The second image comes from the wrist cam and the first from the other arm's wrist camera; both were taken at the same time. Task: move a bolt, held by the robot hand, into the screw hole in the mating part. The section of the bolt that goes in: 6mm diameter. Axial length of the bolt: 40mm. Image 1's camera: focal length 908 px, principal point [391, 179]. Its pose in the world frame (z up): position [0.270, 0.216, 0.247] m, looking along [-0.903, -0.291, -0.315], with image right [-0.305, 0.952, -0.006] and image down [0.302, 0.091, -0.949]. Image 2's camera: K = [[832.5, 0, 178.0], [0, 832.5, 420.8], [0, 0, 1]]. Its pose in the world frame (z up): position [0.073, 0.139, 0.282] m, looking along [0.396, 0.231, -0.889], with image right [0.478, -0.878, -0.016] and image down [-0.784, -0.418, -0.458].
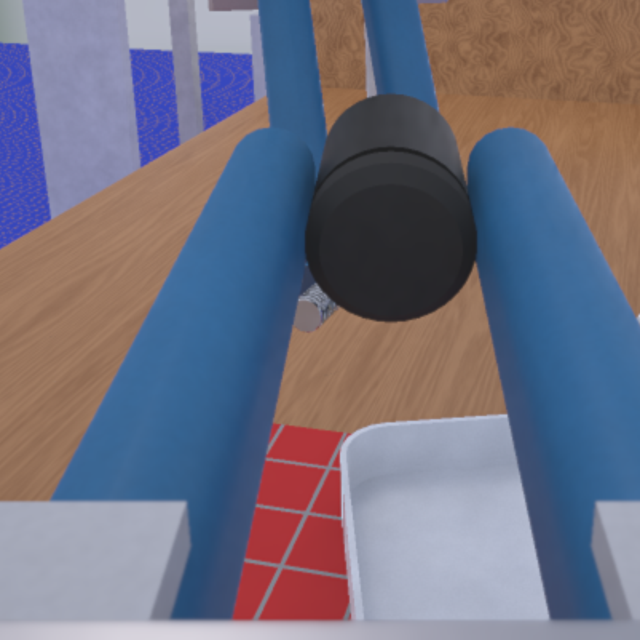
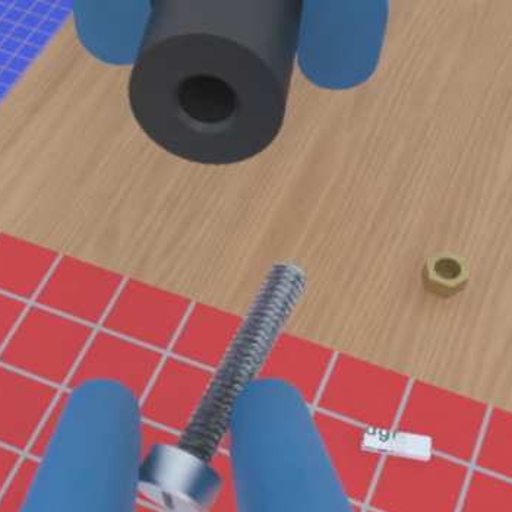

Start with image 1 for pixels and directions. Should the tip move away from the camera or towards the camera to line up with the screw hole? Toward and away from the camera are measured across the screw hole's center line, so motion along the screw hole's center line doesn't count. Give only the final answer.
towards
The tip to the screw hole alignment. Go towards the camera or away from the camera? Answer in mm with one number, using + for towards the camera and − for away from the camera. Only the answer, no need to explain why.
+28.8
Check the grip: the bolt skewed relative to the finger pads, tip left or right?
left
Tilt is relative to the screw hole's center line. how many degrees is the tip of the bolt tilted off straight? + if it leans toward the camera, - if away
+5°
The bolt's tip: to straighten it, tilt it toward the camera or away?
Away, by 5°.
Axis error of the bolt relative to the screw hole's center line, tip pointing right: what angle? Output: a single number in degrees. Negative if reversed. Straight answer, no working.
-18
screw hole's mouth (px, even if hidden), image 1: [391, 159]
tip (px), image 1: [305, 315]
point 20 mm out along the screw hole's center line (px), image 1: [391, 122]
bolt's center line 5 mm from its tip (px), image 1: [316, 305]
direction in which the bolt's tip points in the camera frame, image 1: [-0.29, 0.20, -0.94]
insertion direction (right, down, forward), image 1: [0.00, 0.34, -0.94]
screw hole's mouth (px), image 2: [205, 104]
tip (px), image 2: [290, 273]
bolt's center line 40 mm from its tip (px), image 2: [168, 500]
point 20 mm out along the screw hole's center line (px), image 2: [175, 223]
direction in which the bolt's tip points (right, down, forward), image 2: [0.46, -0.83, 0.31]
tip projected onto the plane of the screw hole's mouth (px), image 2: [292, 259]
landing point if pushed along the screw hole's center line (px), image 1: [303, 324]
